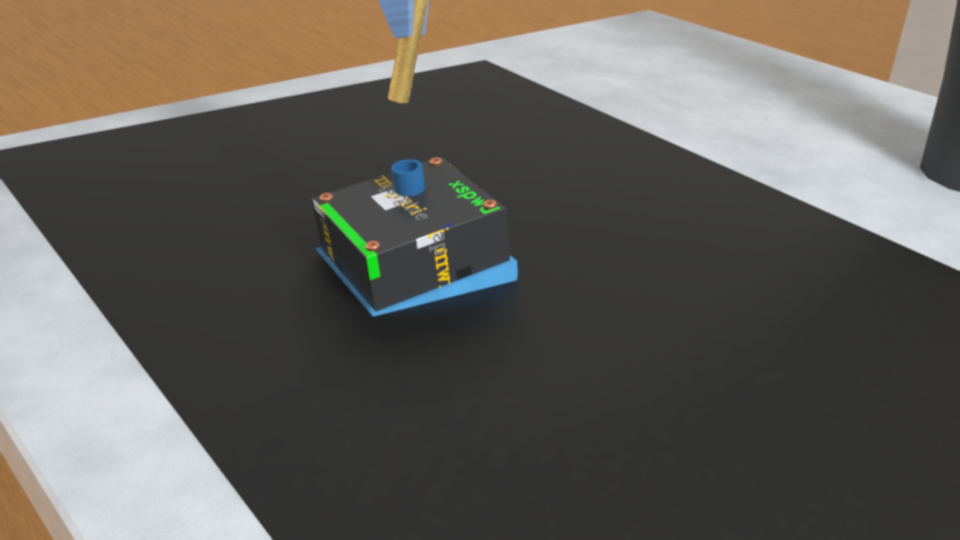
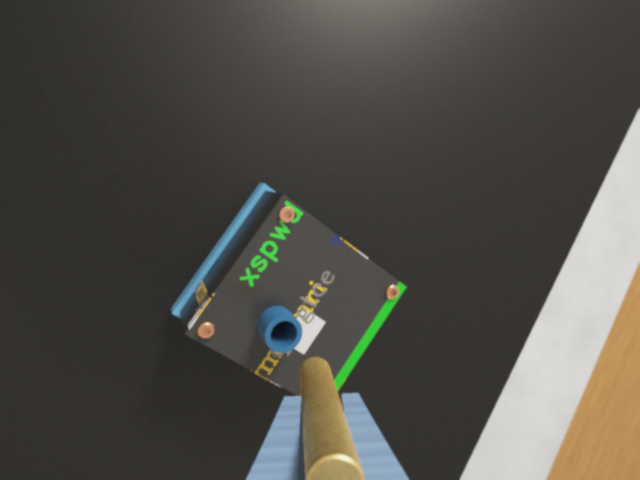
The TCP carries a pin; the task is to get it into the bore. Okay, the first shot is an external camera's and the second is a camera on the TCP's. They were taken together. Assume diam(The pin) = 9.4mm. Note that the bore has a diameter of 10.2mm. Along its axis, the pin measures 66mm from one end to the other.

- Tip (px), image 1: [398, 100]
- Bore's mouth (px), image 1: [406, 166]
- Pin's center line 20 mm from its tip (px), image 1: [406, 56]
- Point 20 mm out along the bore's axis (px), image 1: [401, 127]
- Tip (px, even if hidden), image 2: [315, 372]
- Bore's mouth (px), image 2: [284, 334]
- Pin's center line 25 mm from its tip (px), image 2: [320, 399]
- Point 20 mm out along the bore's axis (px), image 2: [301, 355]
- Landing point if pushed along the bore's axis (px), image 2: [284, 334]
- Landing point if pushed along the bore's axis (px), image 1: [406, 166]
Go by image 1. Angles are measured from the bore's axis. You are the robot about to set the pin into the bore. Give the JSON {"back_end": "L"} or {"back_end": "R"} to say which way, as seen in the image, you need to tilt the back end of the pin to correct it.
{"back_end": "L"}
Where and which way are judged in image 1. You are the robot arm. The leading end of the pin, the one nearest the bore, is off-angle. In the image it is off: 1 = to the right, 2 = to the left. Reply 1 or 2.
2
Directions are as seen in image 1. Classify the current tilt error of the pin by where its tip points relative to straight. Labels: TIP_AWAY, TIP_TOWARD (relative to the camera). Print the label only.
TIP_TOWARD
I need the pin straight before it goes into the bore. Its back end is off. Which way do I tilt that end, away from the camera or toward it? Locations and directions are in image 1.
Toward the camera.
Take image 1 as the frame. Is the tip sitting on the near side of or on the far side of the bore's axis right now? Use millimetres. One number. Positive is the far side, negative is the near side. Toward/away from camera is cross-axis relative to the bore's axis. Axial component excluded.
-0.1
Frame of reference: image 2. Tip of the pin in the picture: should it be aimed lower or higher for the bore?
higher
